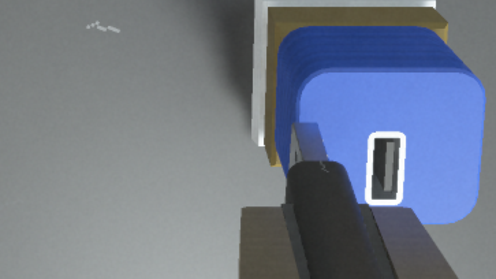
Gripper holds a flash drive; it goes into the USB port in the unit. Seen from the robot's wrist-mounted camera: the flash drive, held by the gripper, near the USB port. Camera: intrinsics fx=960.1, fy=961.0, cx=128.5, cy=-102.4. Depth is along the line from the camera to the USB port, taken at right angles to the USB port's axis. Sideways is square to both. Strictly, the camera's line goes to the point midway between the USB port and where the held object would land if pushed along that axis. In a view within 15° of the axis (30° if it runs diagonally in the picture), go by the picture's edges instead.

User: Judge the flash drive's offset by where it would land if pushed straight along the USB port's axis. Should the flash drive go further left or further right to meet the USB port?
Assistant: right
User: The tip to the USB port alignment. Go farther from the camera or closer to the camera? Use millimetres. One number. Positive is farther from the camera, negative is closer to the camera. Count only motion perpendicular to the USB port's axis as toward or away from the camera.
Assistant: 11
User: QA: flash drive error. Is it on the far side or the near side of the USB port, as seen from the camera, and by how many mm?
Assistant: Near side, 11 mm
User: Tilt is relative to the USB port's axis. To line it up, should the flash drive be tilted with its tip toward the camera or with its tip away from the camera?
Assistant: Tilt it 9° with its tip away from the camera.
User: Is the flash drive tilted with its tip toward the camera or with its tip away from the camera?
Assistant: It's tilted 9° with its tip toward the camera.
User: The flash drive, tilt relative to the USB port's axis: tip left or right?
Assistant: Right
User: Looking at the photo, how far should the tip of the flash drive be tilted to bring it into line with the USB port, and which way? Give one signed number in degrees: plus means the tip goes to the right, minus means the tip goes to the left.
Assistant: -4°
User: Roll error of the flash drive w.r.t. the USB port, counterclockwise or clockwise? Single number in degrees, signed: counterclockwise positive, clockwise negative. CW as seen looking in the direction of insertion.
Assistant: 0
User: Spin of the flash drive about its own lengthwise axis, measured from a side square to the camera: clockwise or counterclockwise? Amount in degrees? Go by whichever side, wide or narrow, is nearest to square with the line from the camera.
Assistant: Clockwise, 17°
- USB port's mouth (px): [385, 168]
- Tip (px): [302, 150]
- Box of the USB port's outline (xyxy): [370, 137, 400, 199]
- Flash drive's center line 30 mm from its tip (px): [336, 272]
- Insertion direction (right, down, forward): [0.00, -0.20, 0.98]
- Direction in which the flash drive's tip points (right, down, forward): [0.00, -0.36, 0.93]
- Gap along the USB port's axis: 3 mm
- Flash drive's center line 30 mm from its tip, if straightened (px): [338, 243]
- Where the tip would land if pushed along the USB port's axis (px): [299, 143]
